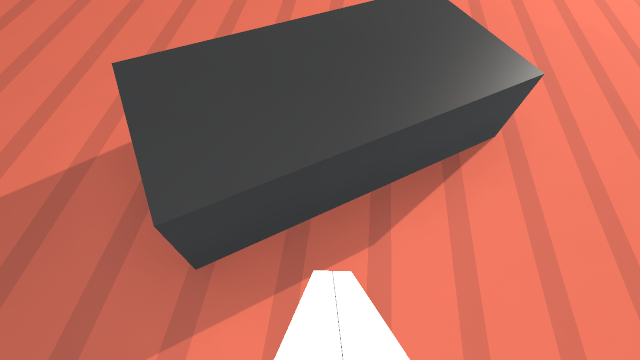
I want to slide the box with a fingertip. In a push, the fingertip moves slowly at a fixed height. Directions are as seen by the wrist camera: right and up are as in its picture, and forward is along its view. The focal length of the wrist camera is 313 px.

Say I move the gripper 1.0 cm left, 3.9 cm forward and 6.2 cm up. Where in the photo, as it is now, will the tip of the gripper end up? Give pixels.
(308, 133)

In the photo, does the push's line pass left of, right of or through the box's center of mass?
Left of it

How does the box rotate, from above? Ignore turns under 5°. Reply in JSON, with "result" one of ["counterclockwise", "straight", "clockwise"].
{"result": "clockwise"}

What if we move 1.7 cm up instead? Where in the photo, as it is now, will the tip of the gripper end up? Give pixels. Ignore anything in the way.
(331, 234)

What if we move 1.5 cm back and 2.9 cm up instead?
(333, 204)
